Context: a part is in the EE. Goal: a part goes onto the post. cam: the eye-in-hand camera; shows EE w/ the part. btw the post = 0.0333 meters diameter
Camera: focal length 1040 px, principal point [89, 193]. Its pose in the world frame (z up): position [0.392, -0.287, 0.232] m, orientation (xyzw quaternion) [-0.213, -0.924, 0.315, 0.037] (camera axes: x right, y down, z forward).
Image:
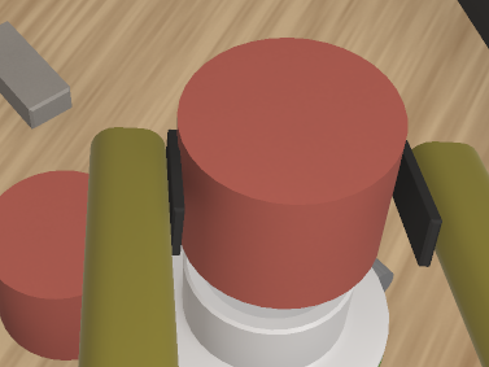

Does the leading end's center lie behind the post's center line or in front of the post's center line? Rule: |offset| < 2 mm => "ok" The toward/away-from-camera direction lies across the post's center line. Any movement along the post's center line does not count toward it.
ok
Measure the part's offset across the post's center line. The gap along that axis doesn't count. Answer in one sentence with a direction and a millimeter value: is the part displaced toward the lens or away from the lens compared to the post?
It is displaced 1.0 mm away from the lens.
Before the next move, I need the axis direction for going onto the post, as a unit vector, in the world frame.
[0.00, 0.00, -1.00]
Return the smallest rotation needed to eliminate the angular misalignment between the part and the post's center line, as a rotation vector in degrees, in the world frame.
[-2, 0, 0]
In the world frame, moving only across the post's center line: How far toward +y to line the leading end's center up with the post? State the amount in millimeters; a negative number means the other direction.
0.4
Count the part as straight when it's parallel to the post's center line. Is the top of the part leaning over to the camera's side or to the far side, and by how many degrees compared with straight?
To the far side, 2 degrees.
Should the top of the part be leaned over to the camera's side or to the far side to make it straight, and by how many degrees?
To the camera's side, 2 degrees.
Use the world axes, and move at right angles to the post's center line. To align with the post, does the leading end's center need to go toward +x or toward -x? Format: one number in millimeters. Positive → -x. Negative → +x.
-1.2
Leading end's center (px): [278, 225]
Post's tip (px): [269, 256]
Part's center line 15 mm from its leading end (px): [284, 173]
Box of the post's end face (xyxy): [186, 190, 354, 329]
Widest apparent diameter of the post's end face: 169 px
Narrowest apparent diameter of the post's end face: 138 px
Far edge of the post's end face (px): [278, 191]
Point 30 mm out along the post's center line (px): [282, 159]
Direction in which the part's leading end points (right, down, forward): [0.07, 0.62, 0.78]
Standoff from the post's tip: 9.2 mm
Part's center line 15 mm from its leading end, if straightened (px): [285, 175]
